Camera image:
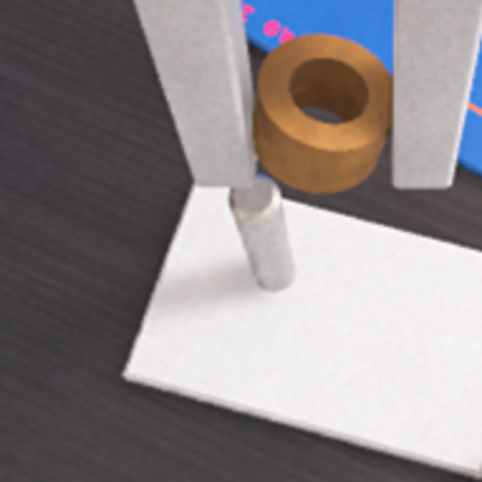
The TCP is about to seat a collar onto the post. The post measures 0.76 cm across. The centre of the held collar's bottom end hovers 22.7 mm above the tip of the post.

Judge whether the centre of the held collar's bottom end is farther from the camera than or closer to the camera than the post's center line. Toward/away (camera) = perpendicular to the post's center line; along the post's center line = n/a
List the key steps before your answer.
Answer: Lower end at (315, 138), post at (253, 195)
Gap along the axis ≈ 22.7 mm
Pushed straight on, it lands at (323, 213)
Its miss has a component of 30.4 px closer to the camera
Scale that way ≈ 6.51 px/mm
Offset = 30.4 / 6.51 = 4.7 mm
Answer: Closer

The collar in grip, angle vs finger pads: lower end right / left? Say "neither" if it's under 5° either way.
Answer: Left

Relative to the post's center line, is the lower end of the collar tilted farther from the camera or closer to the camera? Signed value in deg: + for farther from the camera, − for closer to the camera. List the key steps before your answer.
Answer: Lower end at (315, 138)
10 mm back along its center line: (330, 84)
If it were straight, that would be at (311, 94)
The difference has a component of 7.8 px farther from the camera
At about 8.3 px/mm, that's 7.8 / 8.3 = 0.9 mm
Its back end leans asin(0.9 / 10) = 5° that way, so its lower end points closer to the camera
Answer: -5

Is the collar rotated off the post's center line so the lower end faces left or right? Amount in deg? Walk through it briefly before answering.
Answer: Lower end at (315, 138)
10 mm back along its center line: (330, 84)
If it were straight, that would be at (311, 94)
The difference has a component of 21.5 px right
At about 9.3 px/mm, that's 21.5 / 9.3 = 2.3 mm
Its back end leans asin(2.3 / 10) = 13° that way, so its lower end points left
Answer: 13° left

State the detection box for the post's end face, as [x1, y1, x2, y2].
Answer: [233, 177, 273, 213]

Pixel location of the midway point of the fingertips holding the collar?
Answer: (324, 159)

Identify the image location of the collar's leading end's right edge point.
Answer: (378, 135)

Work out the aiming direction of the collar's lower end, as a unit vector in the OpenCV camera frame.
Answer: [-0.22, 0.41, 0.89]

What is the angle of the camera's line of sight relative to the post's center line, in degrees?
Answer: 25

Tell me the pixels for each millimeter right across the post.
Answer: 7.1

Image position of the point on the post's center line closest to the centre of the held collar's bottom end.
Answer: (231, 117)
